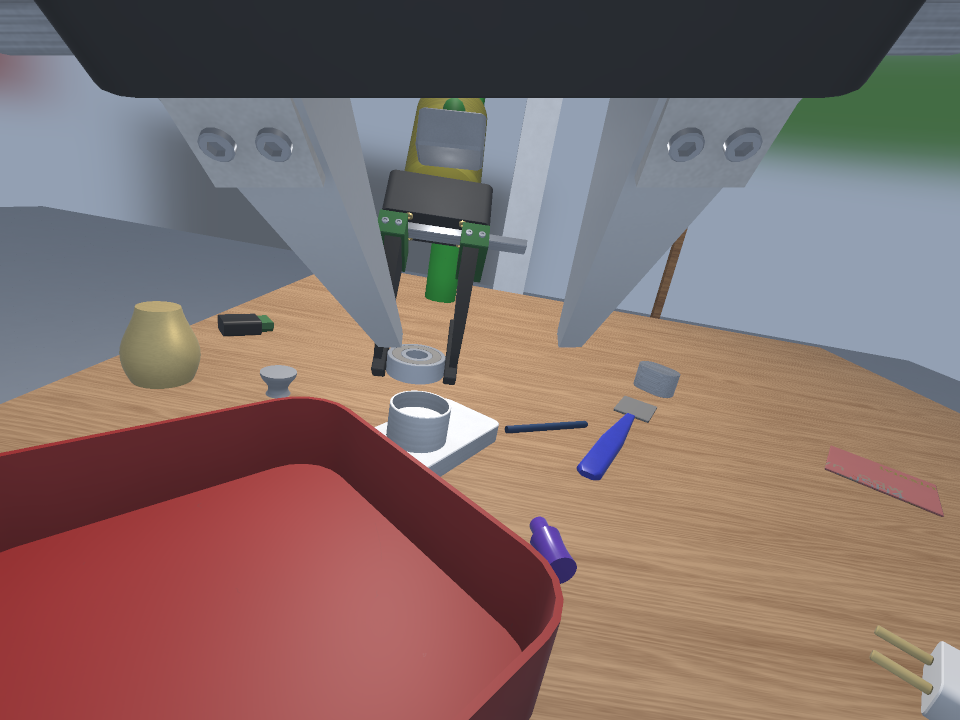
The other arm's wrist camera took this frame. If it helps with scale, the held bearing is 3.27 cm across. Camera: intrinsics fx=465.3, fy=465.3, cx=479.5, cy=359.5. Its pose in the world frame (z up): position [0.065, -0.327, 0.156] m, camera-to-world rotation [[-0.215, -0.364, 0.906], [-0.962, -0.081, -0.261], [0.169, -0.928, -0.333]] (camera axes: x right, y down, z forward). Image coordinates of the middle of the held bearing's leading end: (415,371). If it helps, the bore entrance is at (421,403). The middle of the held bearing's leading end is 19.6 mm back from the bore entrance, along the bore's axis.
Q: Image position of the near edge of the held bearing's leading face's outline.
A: (413,384)

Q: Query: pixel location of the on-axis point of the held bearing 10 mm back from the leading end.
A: (416,355)

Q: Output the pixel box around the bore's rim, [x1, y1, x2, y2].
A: [392, 391, 449, 416]

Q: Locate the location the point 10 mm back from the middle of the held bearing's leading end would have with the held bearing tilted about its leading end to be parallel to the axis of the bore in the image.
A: (417,355)

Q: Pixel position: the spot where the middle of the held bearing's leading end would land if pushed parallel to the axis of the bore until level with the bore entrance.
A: (411,402)

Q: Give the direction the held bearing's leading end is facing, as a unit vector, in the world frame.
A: [0.04, -0.03, -1.00]

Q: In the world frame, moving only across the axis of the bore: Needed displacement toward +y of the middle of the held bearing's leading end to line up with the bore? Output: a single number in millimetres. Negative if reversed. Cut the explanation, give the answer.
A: -6

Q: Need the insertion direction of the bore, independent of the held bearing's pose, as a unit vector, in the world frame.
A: [0.00, 0.00, -1.00]

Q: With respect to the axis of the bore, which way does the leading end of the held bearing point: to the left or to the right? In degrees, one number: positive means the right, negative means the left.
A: +1

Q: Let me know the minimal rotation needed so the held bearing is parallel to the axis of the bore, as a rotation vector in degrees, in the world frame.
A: [2, 2, 0]

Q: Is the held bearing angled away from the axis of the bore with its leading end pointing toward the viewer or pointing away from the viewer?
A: away
